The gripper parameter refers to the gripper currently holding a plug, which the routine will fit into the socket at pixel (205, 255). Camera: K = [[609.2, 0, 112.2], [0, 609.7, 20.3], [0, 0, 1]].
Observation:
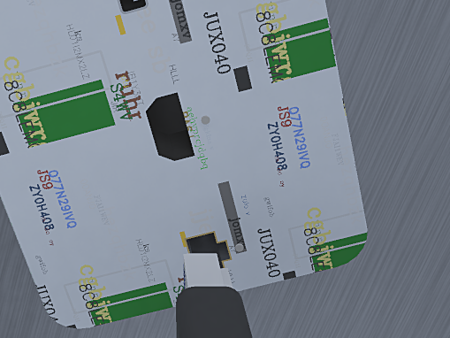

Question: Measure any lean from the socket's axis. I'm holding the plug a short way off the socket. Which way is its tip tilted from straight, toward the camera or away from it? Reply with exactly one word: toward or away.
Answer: away

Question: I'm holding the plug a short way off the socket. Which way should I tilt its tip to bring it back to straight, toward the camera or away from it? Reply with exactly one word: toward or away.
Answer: toward

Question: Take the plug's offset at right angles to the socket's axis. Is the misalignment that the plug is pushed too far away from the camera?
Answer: No

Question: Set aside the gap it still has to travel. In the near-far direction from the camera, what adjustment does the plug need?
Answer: Move it farther from the camera.

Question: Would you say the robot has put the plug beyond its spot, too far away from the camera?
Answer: No

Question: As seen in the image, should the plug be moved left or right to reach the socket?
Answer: Right

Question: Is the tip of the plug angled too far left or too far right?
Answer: Too far right

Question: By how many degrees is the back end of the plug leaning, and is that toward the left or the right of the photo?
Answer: 2°, toward the left.

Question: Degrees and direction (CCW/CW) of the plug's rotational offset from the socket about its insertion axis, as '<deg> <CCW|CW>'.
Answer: 14 CW
